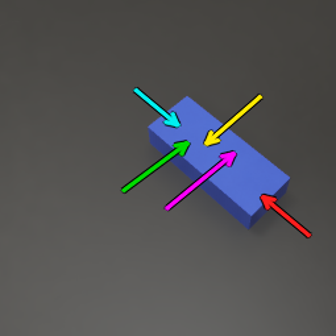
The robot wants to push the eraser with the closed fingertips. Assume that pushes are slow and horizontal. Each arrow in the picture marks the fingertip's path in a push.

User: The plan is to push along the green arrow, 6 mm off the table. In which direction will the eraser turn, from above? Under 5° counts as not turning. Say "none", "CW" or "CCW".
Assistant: CW
